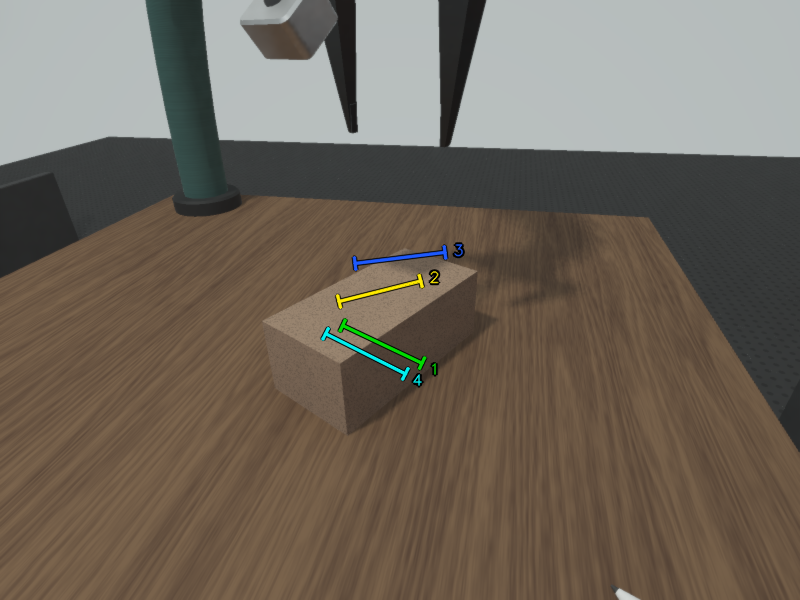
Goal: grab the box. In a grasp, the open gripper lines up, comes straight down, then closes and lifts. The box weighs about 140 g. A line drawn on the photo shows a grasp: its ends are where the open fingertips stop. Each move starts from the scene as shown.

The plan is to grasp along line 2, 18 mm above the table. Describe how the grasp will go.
A finger catches its edge, and pushes it aside.

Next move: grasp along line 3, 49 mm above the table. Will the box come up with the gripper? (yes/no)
no
